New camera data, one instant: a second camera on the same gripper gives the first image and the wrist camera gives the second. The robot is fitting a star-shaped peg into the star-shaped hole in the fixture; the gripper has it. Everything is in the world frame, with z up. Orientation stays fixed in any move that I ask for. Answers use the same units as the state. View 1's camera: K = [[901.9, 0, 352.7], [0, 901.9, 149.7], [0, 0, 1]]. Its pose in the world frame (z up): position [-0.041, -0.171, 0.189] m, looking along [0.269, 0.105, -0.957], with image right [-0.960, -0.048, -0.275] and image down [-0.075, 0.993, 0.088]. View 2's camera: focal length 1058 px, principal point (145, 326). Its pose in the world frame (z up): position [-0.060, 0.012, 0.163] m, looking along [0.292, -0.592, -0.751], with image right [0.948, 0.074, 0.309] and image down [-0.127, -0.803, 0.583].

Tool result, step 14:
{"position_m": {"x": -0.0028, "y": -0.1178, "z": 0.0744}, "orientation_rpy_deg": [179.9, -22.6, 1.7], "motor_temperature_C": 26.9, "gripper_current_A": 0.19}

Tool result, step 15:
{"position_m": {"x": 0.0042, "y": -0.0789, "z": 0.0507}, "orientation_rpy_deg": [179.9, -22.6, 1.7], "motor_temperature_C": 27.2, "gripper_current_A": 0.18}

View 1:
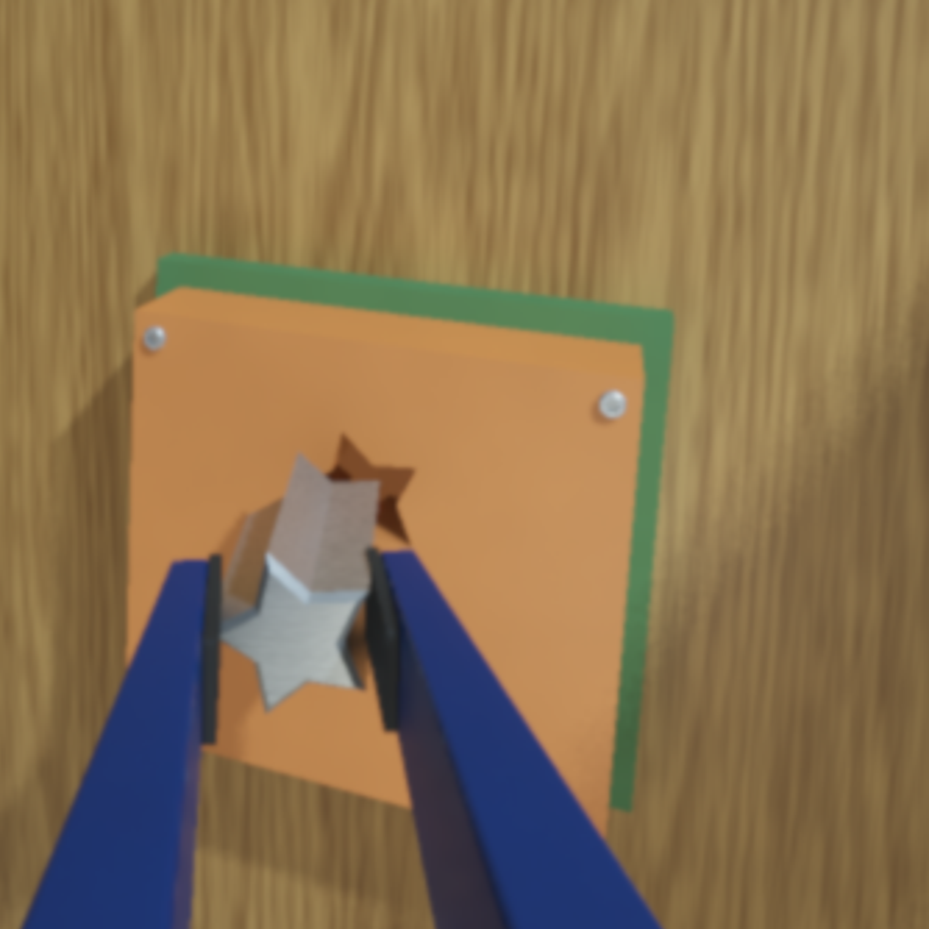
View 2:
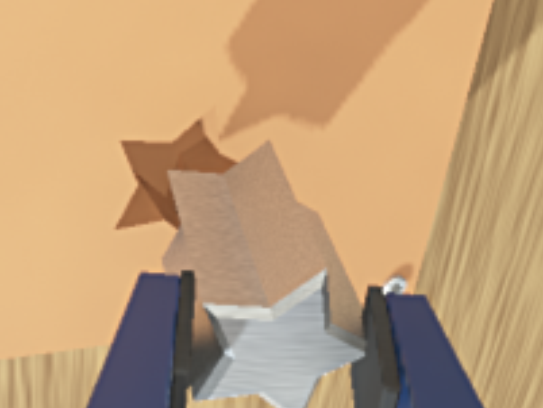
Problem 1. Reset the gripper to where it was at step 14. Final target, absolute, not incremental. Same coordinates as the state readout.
{"x": -0.0028, "y": -0.1178, "z": 0.0744}
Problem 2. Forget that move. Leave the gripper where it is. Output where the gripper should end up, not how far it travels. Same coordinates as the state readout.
{"x": 0.0042, "y": -0.0789, "z": 0.0507}
